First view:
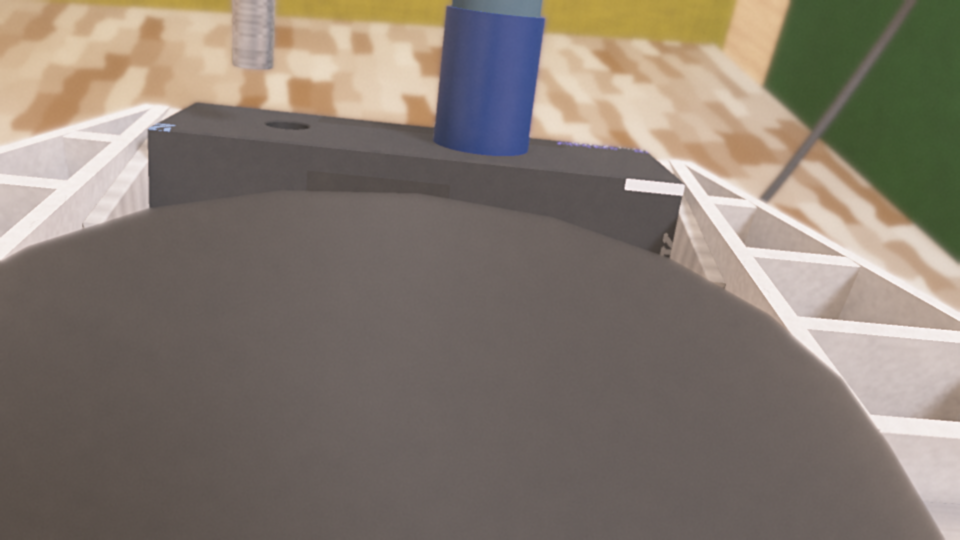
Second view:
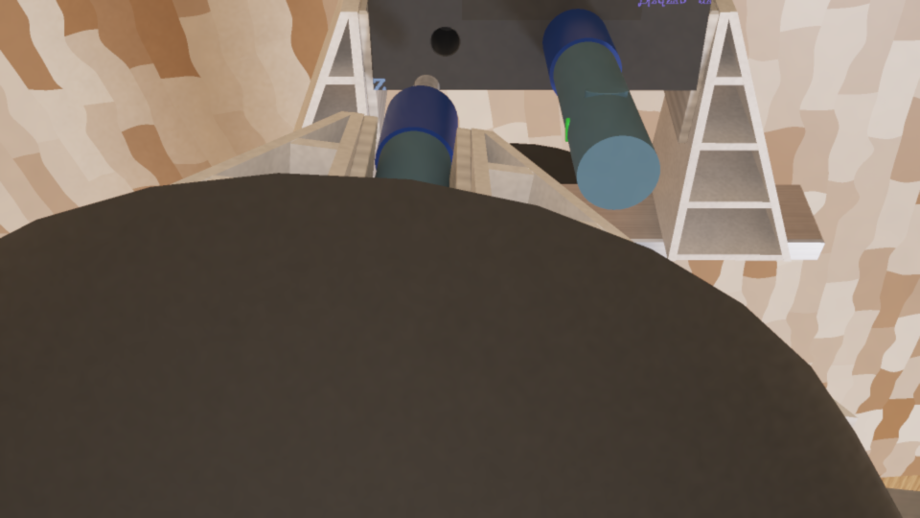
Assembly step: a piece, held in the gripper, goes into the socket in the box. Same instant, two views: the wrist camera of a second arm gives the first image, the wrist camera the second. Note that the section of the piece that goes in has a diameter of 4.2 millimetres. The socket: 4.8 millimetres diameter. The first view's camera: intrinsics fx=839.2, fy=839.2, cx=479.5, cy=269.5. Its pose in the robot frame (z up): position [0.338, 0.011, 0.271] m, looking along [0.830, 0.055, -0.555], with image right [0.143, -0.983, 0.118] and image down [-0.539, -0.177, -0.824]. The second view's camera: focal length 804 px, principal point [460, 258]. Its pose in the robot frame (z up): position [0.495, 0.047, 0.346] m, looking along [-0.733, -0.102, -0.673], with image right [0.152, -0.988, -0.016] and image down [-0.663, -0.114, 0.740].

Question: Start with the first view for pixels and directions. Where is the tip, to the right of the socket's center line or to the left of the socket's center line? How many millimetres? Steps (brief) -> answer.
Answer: Tip at [252, 67], socket at [287, 124]
Gap along the axis ≈ 6.6 mm
Pushed straight in, it lands at [251, 131]
Its miss has a component of 36.1 px left
Scale that way ≈ 9.61 px/mm
Offset = 36.1 / 9.61 = 3.8 mm
Answer: 3.8 mm left
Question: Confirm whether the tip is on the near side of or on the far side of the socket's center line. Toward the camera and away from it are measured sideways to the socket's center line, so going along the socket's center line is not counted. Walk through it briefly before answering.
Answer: The first view: tip at [252, 67], socket at [287, 124]
The second view: tip at [426, 86], socket at [445, 41]
Let g be the gap along the axis, d the offset away from the first view's camera, and s the offset to the right in the first view
s ≈ -3.8 mm
In the first view it looks 5.5 mm out along the axis: 0.98 g + 0.19 d = 5.5
In the second view it looks 7.3 mm out along the axis: 0.32 g - 0.91 d - 0.26 s = 7.3
Solving: g = 6.5 mm, d = -4.6 mm
Answer: near side
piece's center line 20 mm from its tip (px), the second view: [418, 139]
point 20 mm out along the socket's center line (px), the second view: [441, 86]
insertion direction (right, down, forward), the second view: [0.01, -0.55, 0.83]
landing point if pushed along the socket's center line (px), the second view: [428, 72]
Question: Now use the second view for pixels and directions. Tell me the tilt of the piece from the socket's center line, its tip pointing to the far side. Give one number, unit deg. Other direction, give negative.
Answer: 0
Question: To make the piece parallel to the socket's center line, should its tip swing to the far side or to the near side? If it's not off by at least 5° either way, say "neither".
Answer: neither
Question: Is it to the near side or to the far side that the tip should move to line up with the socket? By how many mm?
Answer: 5.6 mm to the near side
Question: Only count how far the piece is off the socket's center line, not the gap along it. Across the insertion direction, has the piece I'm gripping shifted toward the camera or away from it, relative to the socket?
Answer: It has shifted away from the camera.
